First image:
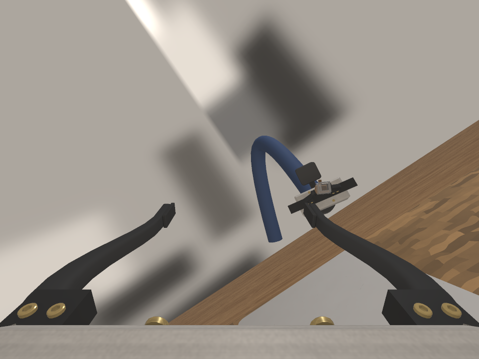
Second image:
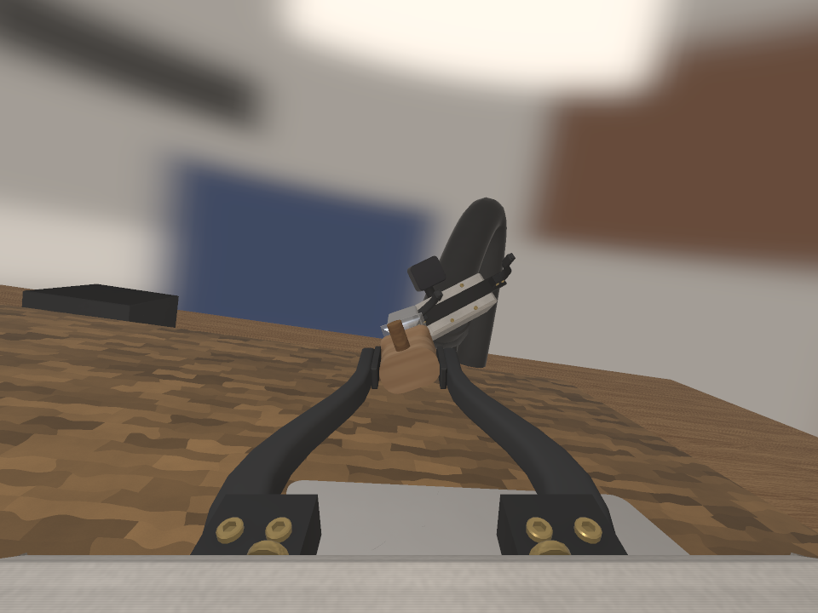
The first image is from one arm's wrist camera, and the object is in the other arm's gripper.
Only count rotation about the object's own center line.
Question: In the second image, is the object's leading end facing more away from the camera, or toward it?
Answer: away
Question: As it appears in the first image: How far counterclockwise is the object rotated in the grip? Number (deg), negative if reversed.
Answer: -19
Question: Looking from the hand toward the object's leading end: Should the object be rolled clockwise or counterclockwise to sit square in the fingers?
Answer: clockwise
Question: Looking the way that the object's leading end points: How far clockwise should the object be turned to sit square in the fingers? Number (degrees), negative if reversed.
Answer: +19
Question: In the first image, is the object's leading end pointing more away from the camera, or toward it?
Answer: toward
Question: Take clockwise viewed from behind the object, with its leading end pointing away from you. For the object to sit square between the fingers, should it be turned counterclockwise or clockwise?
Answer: clockwise
